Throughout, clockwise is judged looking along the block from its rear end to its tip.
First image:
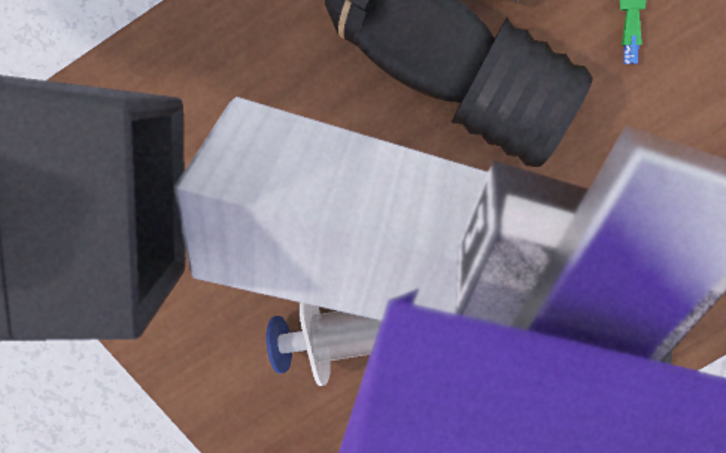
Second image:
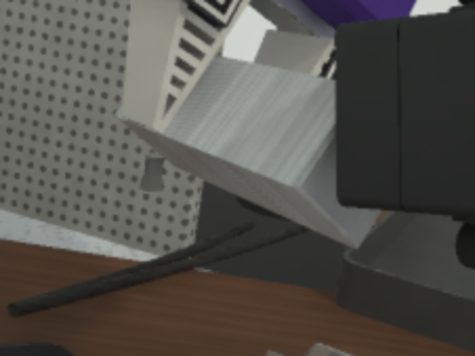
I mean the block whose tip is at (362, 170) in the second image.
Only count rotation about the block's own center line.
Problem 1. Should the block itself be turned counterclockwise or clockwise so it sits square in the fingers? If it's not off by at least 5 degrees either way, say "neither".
Clockwise
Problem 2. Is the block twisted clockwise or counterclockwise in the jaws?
Counterclockwise
